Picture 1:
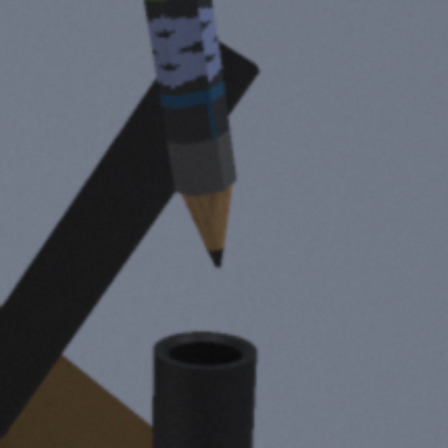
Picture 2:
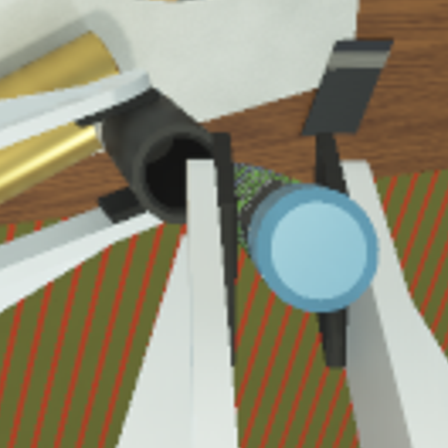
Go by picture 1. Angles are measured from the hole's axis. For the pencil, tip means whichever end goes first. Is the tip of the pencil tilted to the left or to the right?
The tip is tilted to the right.
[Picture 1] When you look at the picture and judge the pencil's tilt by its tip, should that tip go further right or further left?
The tip should go further left.
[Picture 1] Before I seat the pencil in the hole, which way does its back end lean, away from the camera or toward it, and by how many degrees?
Toward the camera, by 5 degrees.
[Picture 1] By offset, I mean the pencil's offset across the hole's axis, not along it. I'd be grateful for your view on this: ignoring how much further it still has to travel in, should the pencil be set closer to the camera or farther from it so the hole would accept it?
closer
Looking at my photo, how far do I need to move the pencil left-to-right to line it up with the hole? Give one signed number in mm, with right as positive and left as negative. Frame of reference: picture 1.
-2 mm
